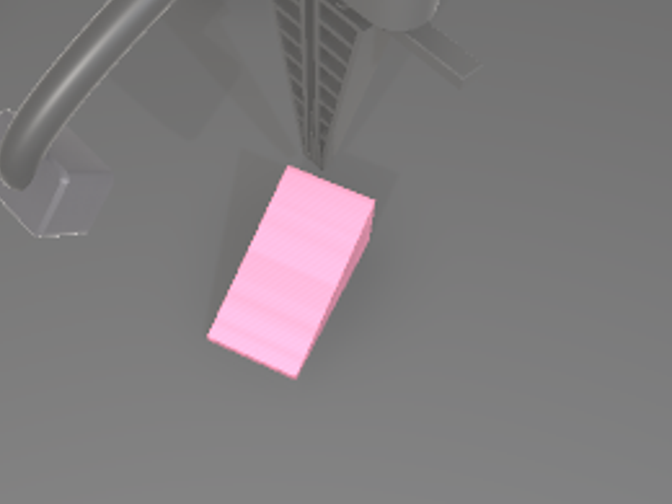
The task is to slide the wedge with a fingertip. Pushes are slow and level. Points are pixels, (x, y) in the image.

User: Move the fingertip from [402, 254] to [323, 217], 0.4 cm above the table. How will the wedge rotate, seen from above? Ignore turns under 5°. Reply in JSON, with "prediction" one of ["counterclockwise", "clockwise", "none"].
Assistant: {"prediction": "counterclockwise"}
